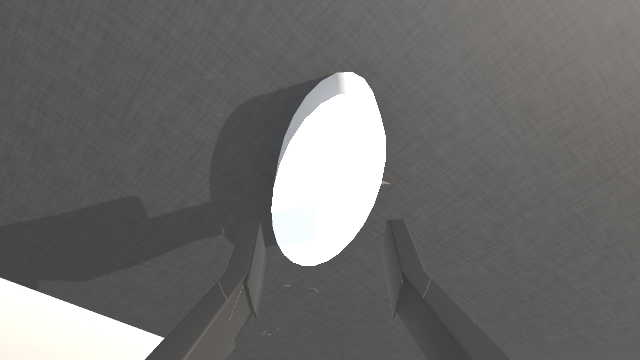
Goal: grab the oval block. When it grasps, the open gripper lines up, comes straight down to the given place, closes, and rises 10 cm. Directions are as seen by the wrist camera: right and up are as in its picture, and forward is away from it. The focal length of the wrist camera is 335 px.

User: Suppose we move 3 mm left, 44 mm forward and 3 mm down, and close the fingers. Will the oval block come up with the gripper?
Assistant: Yes.
